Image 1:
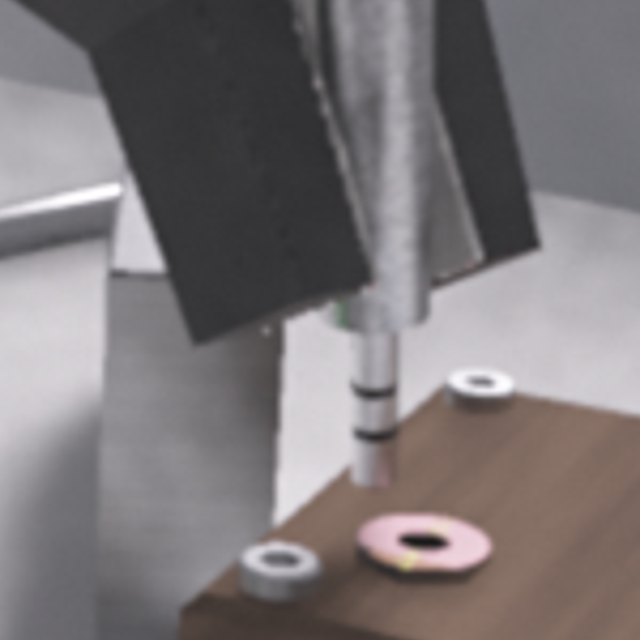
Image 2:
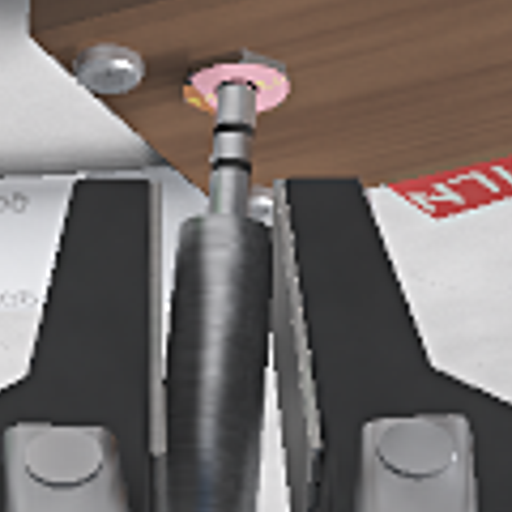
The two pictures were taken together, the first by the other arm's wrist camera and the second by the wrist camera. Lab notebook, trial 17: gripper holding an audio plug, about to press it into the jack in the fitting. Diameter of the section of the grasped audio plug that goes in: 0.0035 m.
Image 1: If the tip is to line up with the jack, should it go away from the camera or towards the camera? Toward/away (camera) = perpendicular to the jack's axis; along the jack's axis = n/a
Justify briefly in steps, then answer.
Image 1: tip at (374, 483), jack at (423, 542)
Image 2: tip at (237, 88), jack at (236, 89)
Let g be the gap along the axis, d the offset away from image 1's camera, and s the offset to the right in image 1
s ≈ -4.0 mm
In image 1 it looks 4.2 mm out along the axis: 0.92 g + 0.4 d = 4.2
In image 2 it looks 0.1 mm across the axis (right is positive): 0.74 d + 0.67 s = 0.1
Solving: g = 2.9 mm, d = 3.8 mm
Answer: towards
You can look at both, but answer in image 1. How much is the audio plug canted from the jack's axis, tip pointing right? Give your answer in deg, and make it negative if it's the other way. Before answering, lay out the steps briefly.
Tip at (374, 483)
30 mm back along its center line: (373, 105)
If it were straight, that would be at (402, 98)
The difference has a component of 27.5 px left
At about 14.06 px/mm, that's 27.5 / 14.06 = 2.0 mm
Its back end leans asin(2.0 / 30) = 4° that way, so its tip points right
Answer: 4
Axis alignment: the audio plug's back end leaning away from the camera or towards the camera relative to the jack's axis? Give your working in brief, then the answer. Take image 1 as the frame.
Tip at (374, 483)
30 mm back along its center line: (373, 105)
If it were straight, that would be at (402, 98)
The difference has a component of 7.0 px towards the camera
At about 3.31 px/mm, that's 7.0 / 3.31 = 2.1 mm
Its back end leans asin(2.1 / 30) = 4° that way, so its tip points away from the camera
Answer: towards
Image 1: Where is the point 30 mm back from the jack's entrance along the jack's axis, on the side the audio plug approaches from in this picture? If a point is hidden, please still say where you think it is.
(454, 154)
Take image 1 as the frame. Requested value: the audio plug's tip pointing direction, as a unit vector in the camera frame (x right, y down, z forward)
[0.06, 0.90, 0.43]
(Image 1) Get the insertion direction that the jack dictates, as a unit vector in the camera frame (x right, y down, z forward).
[-0.02, 0.93, 0.38]
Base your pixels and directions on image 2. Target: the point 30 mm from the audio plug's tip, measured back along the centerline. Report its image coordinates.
(211, 416)
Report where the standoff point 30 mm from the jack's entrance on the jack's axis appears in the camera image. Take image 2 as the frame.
(246, 400)
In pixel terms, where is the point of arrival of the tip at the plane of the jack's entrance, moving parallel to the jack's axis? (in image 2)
(236, 60)
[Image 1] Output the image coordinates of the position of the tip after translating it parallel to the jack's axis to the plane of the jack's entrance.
(372, 518)
